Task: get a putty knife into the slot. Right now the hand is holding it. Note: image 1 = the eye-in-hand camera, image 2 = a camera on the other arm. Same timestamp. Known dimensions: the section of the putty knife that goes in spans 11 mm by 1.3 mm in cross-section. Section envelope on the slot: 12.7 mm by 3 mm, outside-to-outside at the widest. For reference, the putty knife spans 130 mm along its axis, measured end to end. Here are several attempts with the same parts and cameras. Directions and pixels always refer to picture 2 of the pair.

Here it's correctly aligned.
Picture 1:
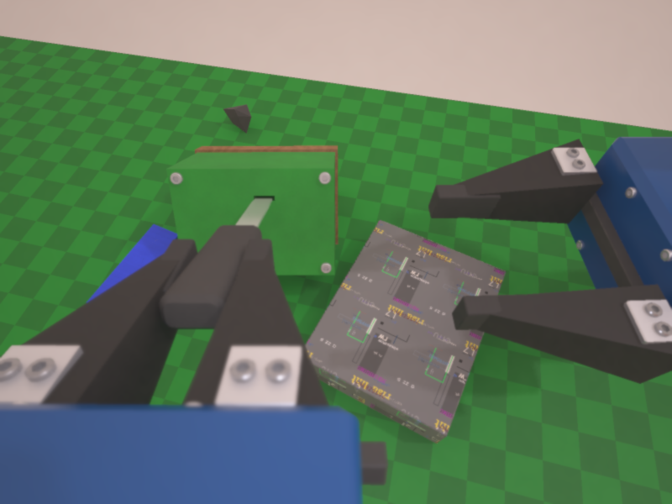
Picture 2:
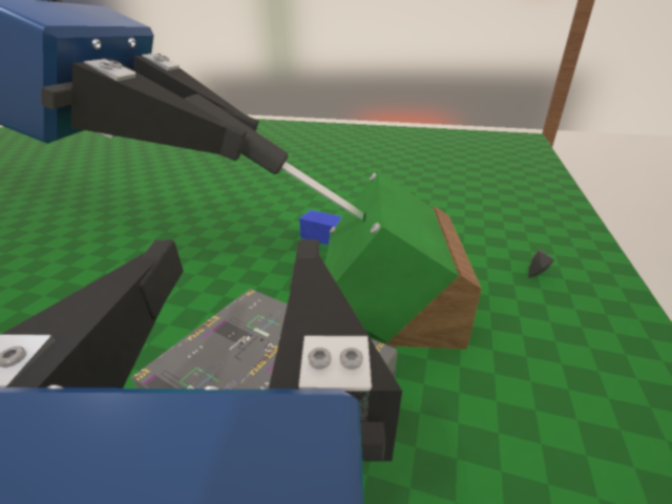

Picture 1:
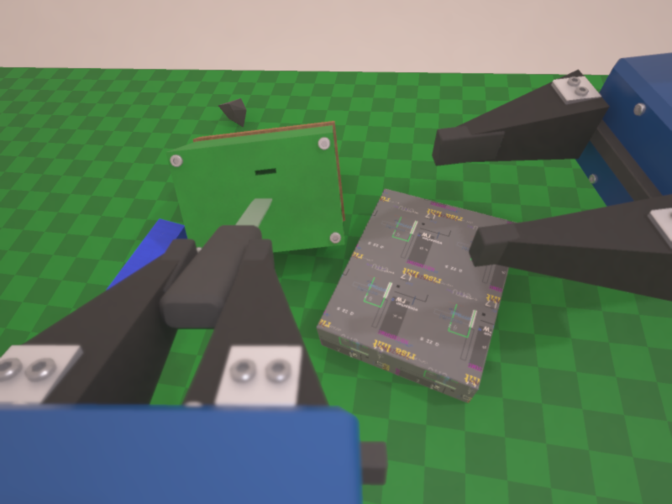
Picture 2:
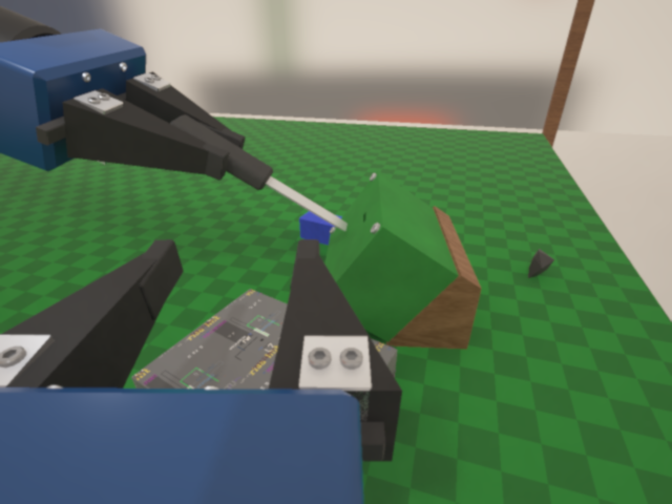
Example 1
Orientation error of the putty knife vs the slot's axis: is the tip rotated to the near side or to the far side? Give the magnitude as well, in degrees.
2° to the near side
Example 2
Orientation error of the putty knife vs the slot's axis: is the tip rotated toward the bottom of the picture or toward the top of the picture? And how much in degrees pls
1° up
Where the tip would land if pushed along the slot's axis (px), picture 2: [352, 231]
